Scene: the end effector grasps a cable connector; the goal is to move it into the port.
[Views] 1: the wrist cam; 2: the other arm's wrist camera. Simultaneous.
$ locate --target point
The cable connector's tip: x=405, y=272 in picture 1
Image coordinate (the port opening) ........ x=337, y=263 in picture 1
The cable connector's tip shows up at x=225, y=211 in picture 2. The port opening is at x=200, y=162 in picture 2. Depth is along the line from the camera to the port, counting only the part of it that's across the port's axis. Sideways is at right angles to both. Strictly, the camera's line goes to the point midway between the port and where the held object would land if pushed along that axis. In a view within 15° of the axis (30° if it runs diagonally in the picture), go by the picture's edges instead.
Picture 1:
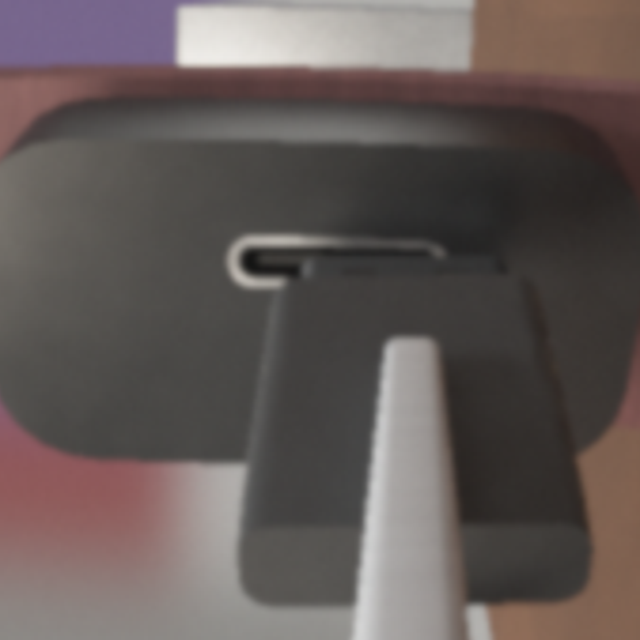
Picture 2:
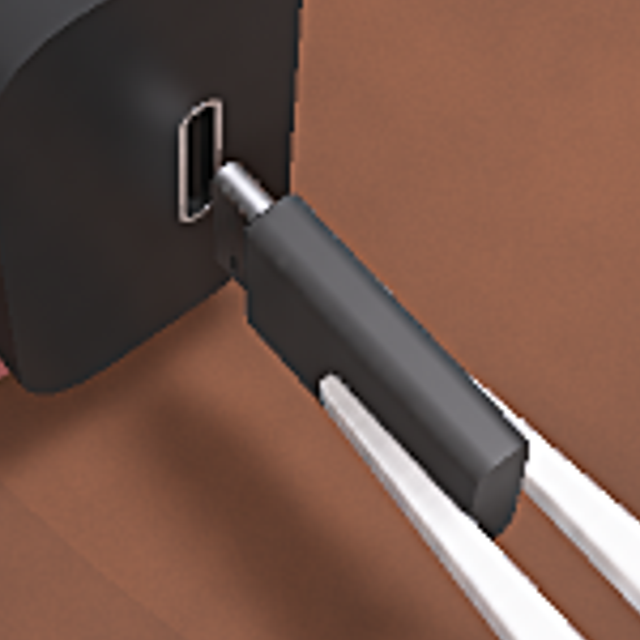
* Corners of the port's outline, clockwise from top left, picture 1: x=237, y=243, x=439, y=248, x=437, y=284, x=238, y=279
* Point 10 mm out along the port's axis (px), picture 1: x=334, y=307
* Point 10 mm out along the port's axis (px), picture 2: x=254, y=221
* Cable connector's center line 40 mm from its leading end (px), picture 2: x=450, y=454
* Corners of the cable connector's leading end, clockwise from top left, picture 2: x=209, y=174, x=237, y=155, x=241, y=245, x=215, y=263
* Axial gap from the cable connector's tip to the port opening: 3.6 mm
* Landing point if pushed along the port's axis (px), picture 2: x=206, y=190
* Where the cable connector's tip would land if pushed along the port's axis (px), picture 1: x=404, y=257
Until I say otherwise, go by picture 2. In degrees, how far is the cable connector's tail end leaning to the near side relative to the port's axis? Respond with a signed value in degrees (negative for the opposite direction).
0
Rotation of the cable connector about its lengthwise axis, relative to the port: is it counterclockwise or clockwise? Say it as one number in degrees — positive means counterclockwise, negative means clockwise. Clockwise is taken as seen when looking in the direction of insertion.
+3
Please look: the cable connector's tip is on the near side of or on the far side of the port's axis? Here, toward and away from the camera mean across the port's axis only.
Far side
